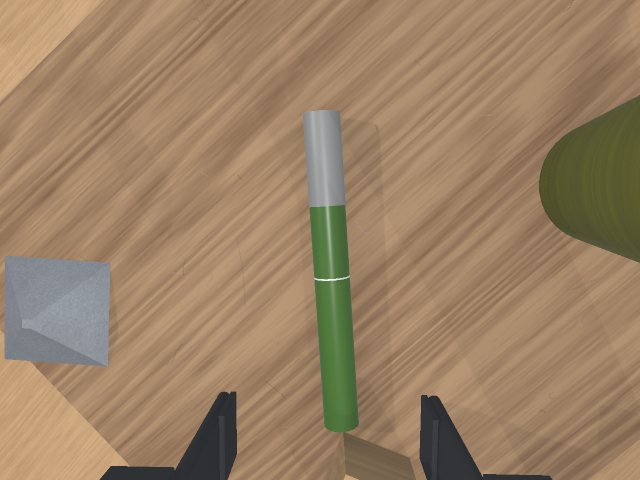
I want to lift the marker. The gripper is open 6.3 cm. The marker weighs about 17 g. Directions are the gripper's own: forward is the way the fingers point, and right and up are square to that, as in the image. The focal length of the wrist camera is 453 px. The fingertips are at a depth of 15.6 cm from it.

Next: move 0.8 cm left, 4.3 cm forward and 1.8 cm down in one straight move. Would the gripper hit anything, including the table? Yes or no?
No
